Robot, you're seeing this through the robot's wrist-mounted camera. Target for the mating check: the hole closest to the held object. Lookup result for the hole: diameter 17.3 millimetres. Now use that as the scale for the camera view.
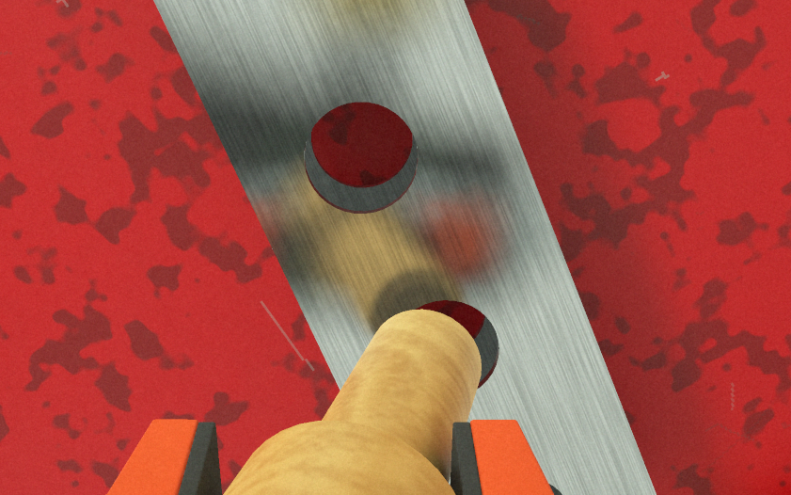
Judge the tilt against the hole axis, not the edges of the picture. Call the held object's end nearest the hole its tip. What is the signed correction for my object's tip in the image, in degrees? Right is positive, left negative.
-14°
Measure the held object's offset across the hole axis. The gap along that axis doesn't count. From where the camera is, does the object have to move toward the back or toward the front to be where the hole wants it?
back
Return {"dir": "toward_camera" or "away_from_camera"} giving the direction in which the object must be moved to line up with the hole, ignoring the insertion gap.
{"dir": "away_from_camera"}
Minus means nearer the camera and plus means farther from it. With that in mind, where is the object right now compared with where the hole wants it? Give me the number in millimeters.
-3 mm
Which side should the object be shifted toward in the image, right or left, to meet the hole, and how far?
Right, 3 mm
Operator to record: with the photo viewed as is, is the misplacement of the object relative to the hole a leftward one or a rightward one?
Leftward
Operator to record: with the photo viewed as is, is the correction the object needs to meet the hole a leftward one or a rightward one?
Rightward
